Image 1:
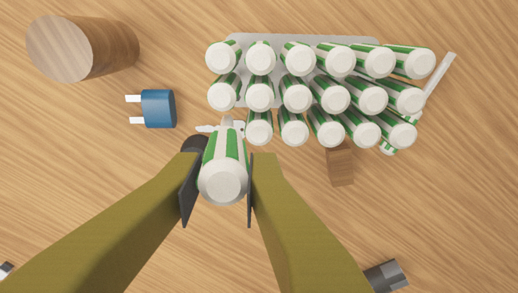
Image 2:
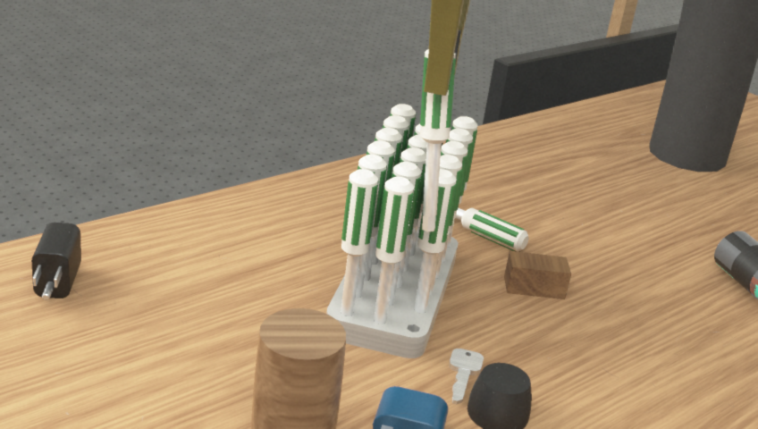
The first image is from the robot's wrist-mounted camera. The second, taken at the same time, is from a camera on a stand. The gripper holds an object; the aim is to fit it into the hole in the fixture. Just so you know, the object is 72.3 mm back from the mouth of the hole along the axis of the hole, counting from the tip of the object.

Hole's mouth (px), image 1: (236, 97)
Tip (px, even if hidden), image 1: (227, 119)
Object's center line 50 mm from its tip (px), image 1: (226, 137)
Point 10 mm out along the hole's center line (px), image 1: (235, 99)
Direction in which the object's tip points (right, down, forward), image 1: [-0.11, -0.28, 0.95]
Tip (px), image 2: (428, 229)
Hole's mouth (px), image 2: (413, 328)
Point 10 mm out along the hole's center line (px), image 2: (415, 315)
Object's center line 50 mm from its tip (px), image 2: (433, 150)
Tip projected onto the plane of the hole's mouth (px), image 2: (412, 328)
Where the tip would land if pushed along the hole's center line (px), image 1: (236, 96)
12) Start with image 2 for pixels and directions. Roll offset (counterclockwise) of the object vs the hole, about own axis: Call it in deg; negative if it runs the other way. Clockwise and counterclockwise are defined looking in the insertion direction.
1
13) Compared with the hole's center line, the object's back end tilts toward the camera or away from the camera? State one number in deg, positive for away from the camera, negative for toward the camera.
7
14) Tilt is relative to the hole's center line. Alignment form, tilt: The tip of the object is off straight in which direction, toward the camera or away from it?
The tip is off straight by 7° toward the camera.
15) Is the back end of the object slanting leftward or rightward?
It slants leftward.
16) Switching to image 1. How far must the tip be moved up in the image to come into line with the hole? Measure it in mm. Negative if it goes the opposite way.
-1
